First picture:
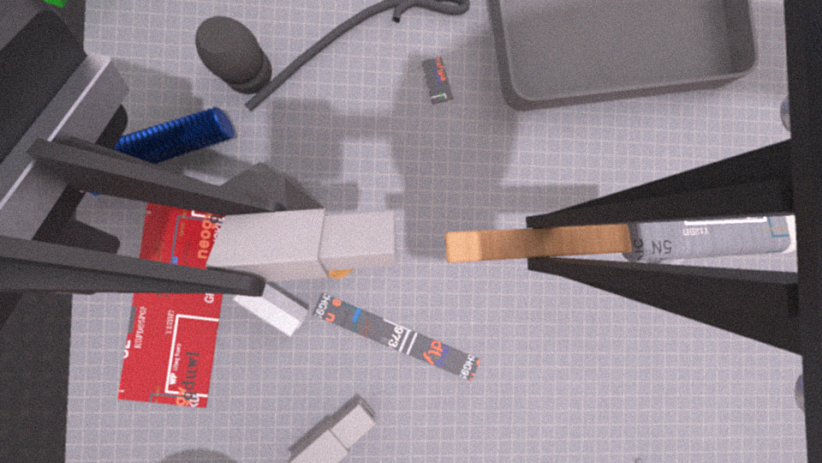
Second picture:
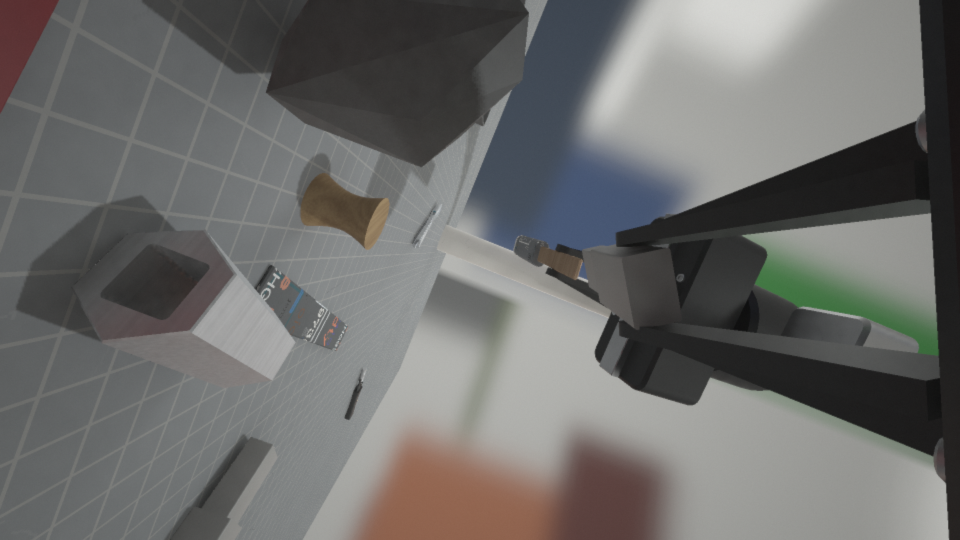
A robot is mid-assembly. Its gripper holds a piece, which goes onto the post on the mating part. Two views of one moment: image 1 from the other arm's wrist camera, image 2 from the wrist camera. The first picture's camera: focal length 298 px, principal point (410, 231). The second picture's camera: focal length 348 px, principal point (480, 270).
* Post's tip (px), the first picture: (446, 247)
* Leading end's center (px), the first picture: (395, 237)
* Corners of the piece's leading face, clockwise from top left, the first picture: (393, 209), (396, 225), (397, 266), (394, 252)
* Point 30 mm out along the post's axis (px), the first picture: (356, 252)
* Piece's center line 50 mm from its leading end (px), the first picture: (246, 248)
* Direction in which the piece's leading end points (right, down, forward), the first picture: [1.00, -0.07, -0.01]
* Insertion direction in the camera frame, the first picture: [0.99, -0.04, 0.14]
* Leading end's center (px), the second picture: (595, 266)
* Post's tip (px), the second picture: (578, 269)
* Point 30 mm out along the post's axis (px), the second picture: (605, 280)
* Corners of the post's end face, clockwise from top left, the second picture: (579, 259), (582, 260), (576, 278), (574, 278)
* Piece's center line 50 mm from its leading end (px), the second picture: (641, 285)
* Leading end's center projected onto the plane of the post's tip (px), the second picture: (580, 261)
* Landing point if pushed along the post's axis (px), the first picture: (445, 235)
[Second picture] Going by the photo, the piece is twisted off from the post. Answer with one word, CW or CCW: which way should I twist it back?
CW
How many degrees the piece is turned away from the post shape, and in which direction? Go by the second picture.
27.7° counterclockwise
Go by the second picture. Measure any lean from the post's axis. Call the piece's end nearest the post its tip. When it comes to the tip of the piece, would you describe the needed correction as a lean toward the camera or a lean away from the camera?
Toward
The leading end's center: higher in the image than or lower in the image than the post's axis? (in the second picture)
Higher
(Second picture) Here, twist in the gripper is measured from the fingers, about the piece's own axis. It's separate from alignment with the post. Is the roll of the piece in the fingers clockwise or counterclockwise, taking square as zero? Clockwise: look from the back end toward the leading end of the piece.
Counterclockwise
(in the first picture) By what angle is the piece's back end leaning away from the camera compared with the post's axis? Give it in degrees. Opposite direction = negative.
+8.7
